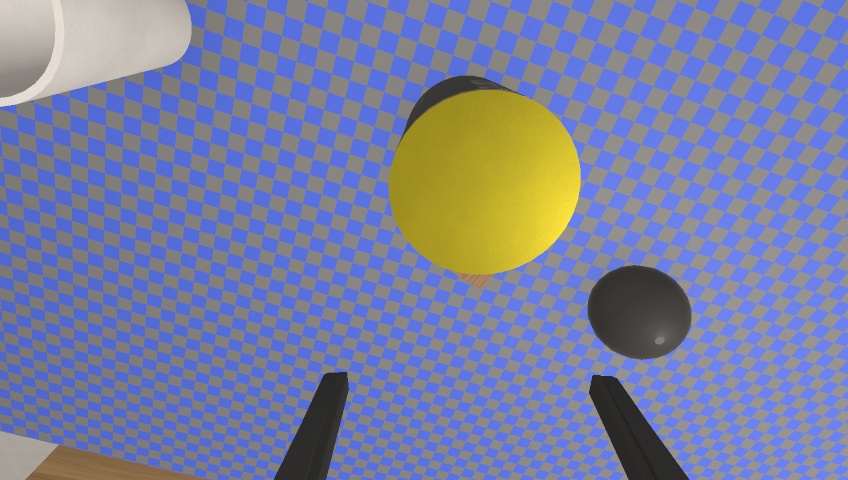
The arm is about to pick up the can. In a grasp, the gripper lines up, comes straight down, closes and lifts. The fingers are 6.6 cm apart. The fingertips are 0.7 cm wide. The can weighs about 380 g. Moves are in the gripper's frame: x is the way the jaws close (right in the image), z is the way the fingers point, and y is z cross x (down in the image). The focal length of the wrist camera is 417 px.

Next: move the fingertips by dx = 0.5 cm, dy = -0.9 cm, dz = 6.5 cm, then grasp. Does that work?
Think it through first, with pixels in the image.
Open fingertips: [387, 249] and [550, 250]
Their height above the table: 11.2 cm
Way in: clear.
Between the pads: nothing. They close 0.2 cm short of it.
Answer: No.

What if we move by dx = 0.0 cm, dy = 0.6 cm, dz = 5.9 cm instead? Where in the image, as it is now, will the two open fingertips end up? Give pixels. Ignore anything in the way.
[376, 288] and [537, 290]

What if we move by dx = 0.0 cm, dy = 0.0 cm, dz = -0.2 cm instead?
[346, 385] and [592, 388]

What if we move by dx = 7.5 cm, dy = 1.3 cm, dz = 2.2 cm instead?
[587, 365] and [788, 367]
